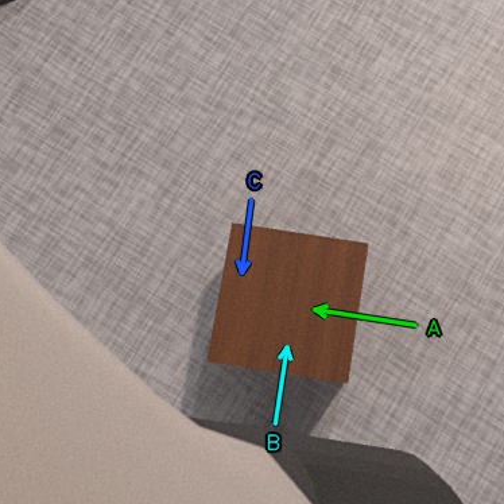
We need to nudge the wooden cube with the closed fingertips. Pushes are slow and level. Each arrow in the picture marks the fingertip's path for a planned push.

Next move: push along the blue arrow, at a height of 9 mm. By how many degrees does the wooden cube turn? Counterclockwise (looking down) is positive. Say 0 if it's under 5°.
19
